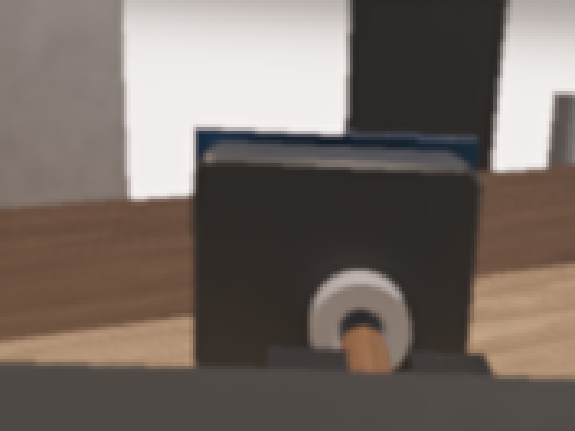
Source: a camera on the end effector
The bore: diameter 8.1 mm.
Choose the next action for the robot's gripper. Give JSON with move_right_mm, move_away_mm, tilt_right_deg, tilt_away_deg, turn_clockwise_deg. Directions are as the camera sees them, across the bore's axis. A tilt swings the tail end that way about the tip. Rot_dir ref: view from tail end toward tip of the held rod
{"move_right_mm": 0.1, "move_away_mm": 0.0, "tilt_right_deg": 0, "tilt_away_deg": 0, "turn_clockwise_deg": 0}
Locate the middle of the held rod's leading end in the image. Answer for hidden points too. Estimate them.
(362, 348)
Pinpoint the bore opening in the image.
(360, 332)
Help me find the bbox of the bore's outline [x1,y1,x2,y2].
[337, 310, 384, 355]
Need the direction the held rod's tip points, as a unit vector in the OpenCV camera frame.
[-0.07, -0.33, 0.94]
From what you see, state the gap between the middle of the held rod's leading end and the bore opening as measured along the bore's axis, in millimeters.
9 mm
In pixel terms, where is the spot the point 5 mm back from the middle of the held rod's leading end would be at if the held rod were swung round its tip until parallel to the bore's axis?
(364, 357)
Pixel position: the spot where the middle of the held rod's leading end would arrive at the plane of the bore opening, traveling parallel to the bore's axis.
(360, 332)
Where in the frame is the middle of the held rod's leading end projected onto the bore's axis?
(363, 348)
